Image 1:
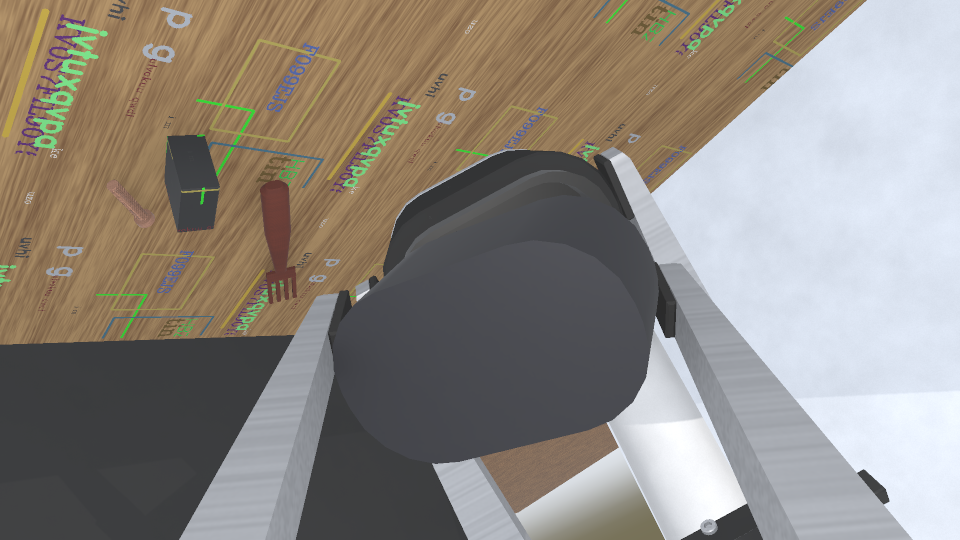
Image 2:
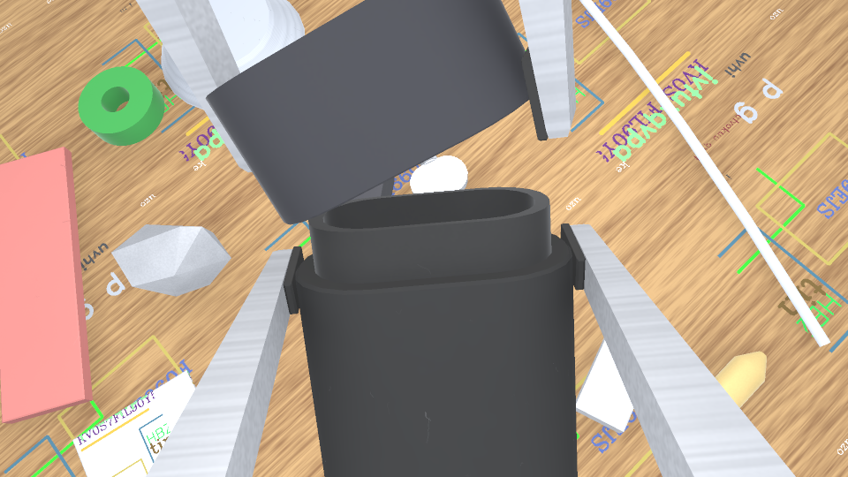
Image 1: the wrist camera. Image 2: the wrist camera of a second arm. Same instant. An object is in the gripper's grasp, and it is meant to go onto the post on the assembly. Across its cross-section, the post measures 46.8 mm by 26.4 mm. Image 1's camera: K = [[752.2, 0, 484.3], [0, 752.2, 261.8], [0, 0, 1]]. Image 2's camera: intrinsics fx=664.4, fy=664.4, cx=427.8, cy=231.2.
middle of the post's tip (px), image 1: [511, 262]
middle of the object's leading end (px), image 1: [517, 298]
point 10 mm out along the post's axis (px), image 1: [517, 270]
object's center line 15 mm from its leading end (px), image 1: [497, 332]
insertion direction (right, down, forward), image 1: [-0.09, -0.15, 0.98]
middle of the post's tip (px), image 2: [428, 207]
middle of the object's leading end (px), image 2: [409, 152]
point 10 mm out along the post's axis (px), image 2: [424, 156]
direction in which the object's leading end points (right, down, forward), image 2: [0.48, 0.84, 0.26]
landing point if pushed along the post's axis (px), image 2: [415, 214]
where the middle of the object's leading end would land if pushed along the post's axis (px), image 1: [510, 286]

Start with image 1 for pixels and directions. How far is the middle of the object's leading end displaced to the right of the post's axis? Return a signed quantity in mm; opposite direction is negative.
-0.3

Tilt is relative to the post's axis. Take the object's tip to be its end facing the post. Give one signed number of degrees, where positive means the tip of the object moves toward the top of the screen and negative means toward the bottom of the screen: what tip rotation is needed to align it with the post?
-11

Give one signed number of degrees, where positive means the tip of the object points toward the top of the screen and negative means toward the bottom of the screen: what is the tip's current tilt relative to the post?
11

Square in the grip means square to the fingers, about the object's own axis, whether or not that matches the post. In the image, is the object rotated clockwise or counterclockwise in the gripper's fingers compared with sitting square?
counterclockwise

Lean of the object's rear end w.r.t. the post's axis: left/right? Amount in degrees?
20 degrees left

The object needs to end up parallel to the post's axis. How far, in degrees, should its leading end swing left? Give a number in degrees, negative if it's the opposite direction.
20

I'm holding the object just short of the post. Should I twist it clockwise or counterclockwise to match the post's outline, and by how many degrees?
Counterclockwise, 4 degrees.

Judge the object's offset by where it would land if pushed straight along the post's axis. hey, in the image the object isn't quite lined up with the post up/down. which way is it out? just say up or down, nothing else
down

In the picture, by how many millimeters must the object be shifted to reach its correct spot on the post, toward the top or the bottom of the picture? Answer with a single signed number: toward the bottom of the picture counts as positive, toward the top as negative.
-5.1 mm

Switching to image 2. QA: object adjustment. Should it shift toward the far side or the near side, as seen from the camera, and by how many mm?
Far side, 4.3 mm

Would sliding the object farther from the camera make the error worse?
No
